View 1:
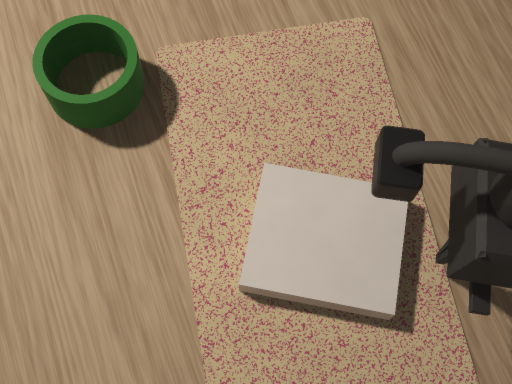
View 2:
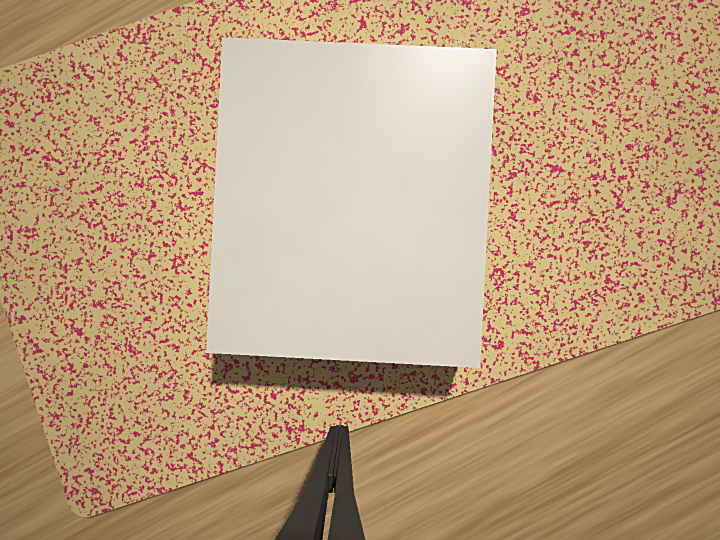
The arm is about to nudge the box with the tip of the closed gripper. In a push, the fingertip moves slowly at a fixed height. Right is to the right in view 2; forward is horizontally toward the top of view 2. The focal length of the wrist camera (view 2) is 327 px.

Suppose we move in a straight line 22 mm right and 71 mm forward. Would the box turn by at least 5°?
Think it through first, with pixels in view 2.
The push goes from [339, 432] to [390, 268].
In view 2, it goes mostly up.
The center of mass is at [351, 207].
The push's line passes right of the center of mass.
Pushing up, right of the center of mass, turns it counterclockwise.
Answer: Yes
